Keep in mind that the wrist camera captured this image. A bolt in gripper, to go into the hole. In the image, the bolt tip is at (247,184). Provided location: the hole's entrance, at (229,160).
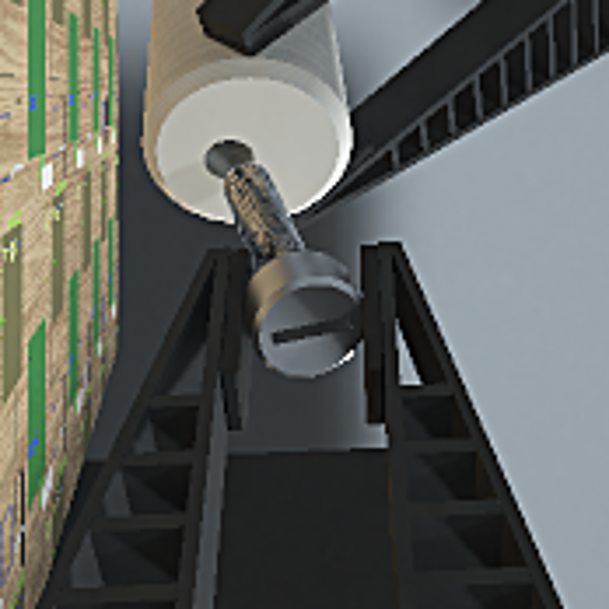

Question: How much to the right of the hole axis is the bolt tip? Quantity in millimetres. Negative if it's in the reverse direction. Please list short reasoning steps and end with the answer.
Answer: Tip at (247,184), hole at (229,160)
Gap along the axis ≈ 7.8 mm
Pushed straight in, it lands at (245,155)
Its miss has a component of 16.5 px to the right
Scale that way ≈ 6.03 px/mm
Offset = 16.5 / 6.03 = 2.7 mm
Answer: 2.7

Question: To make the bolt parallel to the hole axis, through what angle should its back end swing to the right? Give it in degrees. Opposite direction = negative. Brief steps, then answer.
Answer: Tip at (247,184)
30 mm back along its center line: (287,276)
If it were straight, that would be at (252,319)
The difference has a component of 35.8 px to the right
At about 7.18 px/mm, that's 35.8 / 7.18 = 5.0 mm
Its back end leans asin(5.0 / 30) = 10° that way, so its tip points to the left
Answer: -10

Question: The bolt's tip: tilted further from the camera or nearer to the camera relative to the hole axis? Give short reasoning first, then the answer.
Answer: Tip at (247,184)
30 mm back along its center line: (287,276)
If it were straight, that would be at (252,319)
The difference has a component of 34.4 px nearer to the camera
At about 5.09 px/mm, that's 34.4 / 5.09 = 6.8 mm
Its back end leans asin(6.8 / 30) = 13° that way, so its tip points further from the camera
Answer: Further
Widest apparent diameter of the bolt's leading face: 48 px
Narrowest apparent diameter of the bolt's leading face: 41 px
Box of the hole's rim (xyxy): [204, 140, 254, 179]
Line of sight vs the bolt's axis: 28°
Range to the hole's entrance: 19.3 cm
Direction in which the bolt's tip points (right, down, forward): [-0.30, -0.39, 0.87]
